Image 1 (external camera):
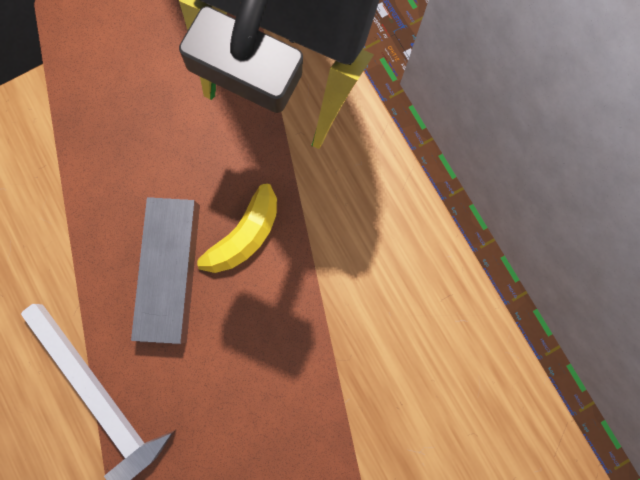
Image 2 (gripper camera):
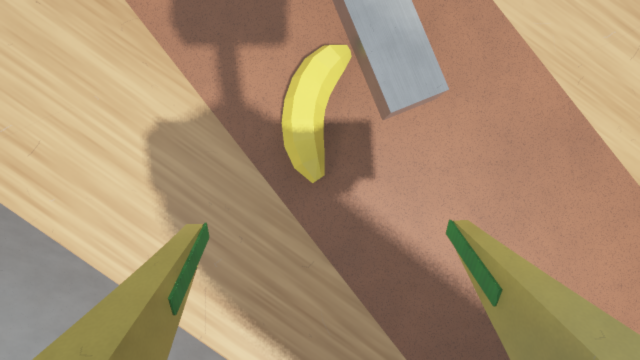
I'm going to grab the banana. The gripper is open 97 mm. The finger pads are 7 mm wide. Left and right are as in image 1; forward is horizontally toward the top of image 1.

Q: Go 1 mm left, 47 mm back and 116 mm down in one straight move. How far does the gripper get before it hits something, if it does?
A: All the way
